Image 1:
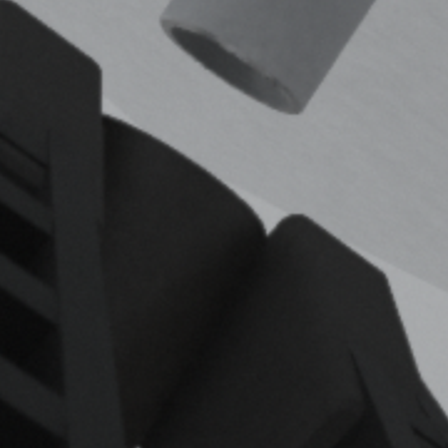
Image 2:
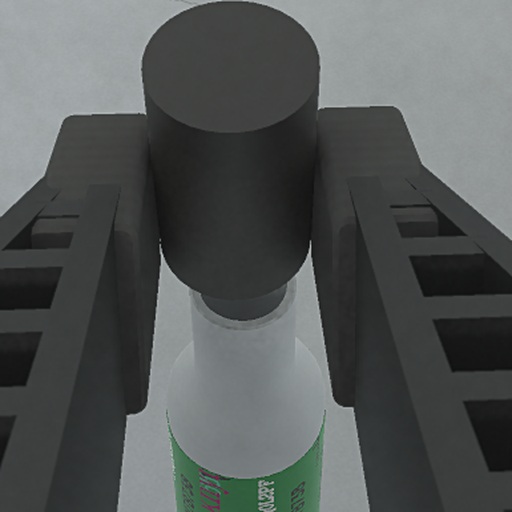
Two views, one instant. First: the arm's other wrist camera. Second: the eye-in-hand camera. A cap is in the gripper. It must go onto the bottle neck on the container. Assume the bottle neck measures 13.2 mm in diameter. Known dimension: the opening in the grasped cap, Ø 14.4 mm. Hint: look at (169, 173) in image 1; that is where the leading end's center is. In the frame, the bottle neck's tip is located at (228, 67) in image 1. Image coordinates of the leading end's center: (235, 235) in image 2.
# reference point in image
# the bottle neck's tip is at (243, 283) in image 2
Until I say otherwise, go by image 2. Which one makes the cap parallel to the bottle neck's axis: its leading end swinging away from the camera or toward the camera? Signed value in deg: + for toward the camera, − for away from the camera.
5
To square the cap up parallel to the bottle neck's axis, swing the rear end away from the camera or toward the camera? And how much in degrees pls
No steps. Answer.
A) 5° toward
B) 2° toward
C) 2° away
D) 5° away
D
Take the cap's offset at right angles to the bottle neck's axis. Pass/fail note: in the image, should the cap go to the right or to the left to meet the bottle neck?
To the right
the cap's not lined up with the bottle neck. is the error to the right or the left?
to the left
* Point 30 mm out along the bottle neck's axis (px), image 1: (6, 399)
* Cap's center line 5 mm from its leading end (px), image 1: (134, 228)
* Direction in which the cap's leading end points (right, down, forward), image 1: [0.53, -0.81, 0.26]
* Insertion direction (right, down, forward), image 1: [0.55, -0.81, 0.18]
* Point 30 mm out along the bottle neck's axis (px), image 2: (238, 111)
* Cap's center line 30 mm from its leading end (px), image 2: (230, 64)
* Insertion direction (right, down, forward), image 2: [0.01, 0.74, 0.67]
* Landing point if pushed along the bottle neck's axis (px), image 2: (237, 284)
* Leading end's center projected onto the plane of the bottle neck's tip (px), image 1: (236, 73)
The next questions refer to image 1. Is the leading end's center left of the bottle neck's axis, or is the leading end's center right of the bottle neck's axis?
Right
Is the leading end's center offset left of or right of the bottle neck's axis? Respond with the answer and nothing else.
Right
